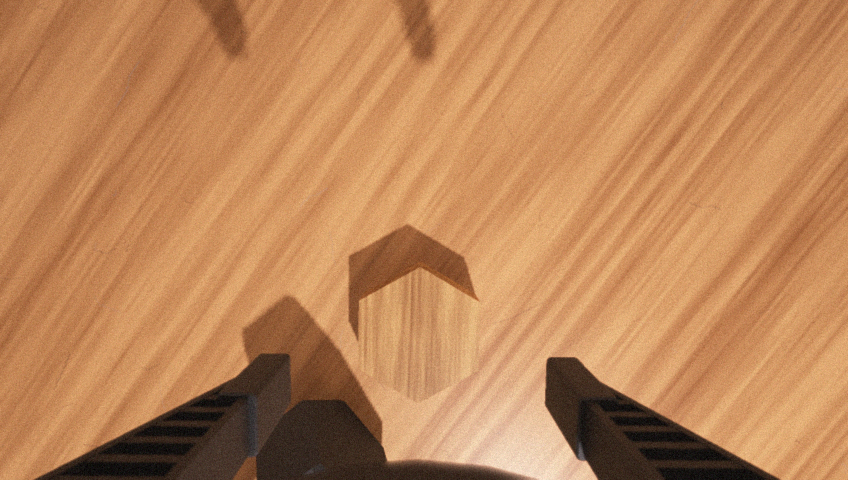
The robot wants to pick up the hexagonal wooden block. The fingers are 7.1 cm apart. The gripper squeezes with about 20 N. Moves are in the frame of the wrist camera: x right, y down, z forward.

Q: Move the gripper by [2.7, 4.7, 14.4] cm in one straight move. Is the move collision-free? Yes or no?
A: No
